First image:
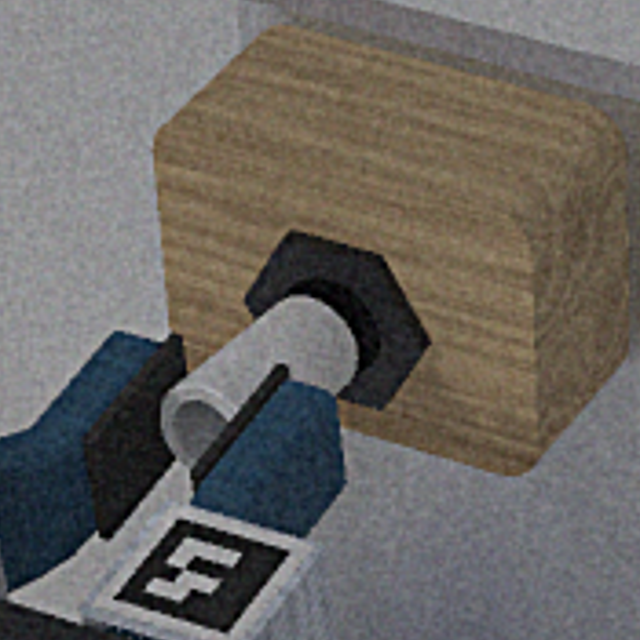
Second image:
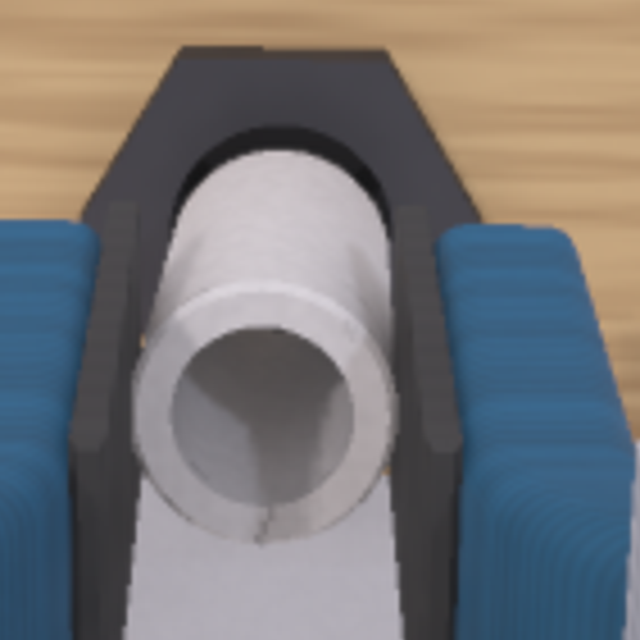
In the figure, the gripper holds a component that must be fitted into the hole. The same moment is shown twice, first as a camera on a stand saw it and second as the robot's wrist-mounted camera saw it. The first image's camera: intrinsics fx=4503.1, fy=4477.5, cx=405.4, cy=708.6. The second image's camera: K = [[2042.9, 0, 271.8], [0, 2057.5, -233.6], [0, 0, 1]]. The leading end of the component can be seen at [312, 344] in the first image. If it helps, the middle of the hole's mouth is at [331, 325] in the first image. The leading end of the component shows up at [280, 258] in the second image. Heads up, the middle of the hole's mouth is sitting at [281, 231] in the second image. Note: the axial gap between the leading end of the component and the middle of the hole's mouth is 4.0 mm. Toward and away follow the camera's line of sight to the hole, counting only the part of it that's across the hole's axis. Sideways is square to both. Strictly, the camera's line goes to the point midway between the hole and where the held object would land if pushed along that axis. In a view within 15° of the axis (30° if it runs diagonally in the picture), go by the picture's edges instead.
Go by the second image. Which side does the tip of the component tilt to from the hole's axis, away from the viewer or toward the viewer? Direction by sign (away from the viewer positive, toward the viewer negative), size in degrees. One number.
6.0
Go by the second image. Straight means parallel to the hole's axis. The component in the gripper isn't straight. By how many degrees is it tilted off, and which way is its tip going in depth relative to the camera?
6.0°, tip away from the camera
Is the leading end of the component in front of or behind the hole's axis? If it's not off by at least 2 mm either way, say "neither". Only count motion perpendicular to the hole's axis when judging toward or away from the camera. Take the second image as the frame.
neither
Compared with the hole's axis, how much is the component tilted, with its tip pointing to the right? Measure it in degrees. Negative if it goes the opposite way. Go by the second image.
1.4
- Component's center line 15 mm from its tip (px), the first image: [233, 408]
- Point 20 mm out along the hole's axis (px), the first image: [232, 430]
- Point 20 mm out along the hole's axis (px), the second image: [274, 419]
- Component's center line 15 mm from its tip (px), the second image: [267, 366]
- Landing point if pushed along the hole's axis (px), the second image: [281, 226]
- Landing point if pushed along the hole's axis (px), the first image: [331, 323]
